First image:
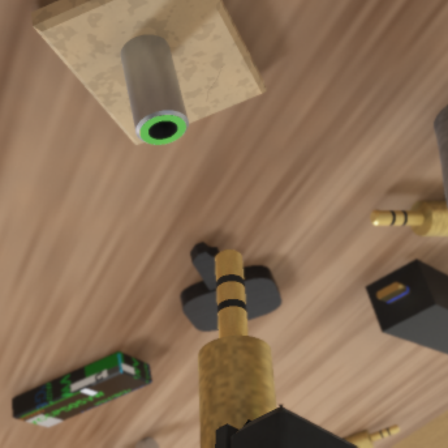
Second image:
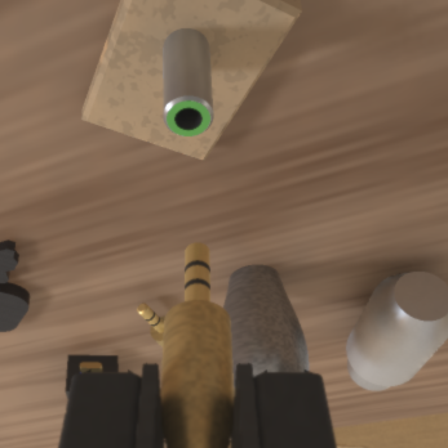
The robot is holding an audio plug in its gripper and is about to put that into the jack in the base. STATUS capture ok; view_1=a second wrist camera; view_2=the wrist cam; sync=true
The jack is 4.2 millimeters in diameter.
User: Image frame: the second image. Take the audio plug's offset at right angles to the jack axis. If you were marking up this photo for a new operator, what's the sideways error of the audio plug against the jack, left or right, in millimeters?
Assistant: Right, 0.7 mm
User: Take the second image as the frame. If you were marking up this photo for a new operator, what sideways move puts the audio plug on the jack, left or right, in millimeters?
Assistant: Left, 0.7 mm
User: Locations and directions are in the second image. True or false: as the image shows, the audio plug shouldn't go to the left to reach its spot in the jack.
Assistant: False
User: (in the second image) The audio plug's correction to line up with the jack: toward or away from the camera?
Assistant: Toward
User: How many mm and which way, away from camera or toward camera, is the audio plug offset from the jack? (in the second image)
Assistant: 6.1 mm away from the camera.
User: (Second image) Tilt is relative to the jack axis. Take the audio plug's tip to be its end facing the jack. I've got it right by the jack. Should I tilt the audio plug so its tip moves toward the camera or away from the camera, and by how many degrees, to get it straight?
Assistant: Tip toward the camera, 13°
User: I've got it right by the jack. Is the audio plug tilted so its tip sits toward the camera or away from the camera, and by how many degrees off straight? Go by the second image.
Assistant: Tip away from the camera, 13°
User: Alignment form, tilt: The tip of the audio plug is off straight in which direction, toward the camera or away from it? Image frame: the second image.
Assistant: The tip is off straight by 13° away from the camera.
